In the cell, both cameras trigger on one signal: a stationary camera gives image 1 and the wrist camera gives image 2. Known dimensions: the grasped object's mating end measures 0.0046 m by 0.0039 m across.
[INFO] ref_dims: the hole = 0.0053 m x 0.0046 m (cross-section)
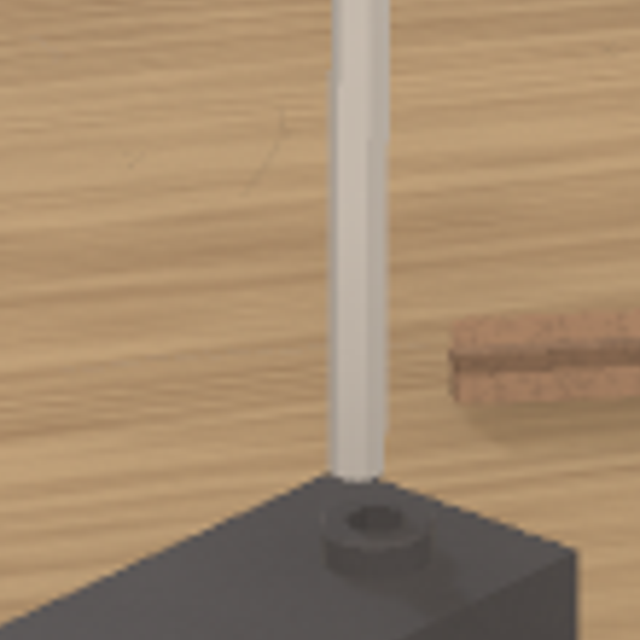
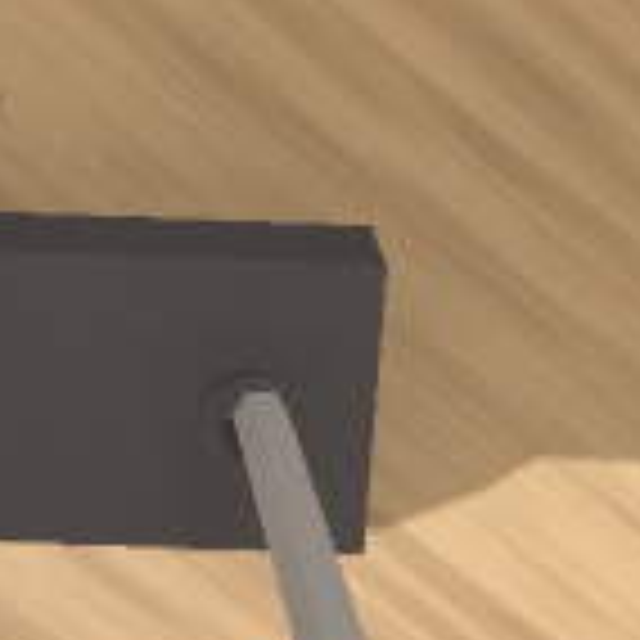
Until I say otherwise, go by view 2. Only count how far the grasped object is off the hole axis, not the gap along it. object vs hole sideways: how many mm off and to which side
1 mm, right

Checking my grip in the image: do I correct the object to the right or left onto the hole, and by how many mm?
Left, 1 mm

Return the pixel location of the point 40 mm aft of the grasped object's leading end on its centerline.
x=319, y=607

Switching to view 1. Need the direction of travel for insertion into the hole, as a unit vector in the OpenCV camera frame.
[0.02, 0.92, 0.38]

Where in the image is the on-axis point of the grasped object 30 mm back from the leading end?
x=359, y=105

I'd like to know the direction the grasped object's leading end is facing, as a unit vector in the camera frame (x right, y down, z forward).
[-0.02, 0.94, 0.35]

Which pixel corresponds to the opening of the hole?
x=376, y=519

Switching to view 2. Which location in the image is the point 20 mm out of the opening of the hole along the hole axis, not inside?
x=262, y=517

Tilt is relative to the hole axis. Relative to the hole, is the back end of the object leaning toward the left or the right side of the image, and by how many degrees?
Toward the right side, 3 degrees

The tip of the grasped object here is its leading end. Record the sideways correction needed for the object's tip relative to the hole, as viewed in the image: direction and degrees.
Right, 3°

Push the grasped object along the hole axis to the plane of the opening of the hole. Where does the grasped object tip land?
x=258, y=403

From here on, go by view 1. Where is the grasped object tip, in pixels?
x=356, y=473

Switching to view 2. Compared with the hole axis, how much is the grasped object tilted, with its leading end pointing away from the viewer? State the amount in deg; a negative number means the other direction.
-1

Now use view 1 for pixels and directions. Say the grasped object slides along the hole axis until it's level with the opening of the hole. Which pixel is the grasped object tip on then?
x=357, y=508

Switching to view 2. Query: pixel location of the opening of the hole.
x=250, y=432

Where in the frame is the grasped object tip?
x=260, y=414

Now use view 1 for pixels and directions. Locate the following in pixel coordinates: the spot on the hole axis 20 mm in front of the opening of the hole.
x=369, y=280

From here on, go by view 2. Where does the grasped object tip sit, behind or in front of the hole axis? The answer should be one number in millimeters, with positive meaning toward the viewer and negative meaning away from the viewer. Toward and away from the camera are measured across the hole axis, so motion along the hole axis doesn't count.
2

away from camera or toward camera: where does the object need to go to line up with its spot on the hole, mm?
away from camera, 2 mm

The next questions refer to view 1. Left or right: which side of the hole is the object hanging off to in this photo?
left
